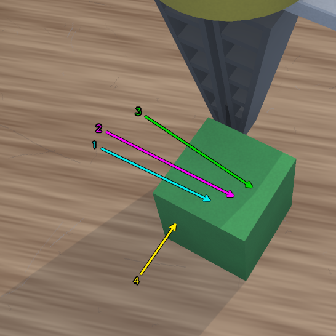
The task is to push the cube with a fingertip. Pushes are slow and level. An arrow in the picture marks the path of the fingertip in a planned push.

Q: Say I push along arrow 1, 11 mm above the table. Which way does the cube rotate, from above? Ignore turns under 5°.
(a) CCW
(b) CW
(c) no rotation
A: c
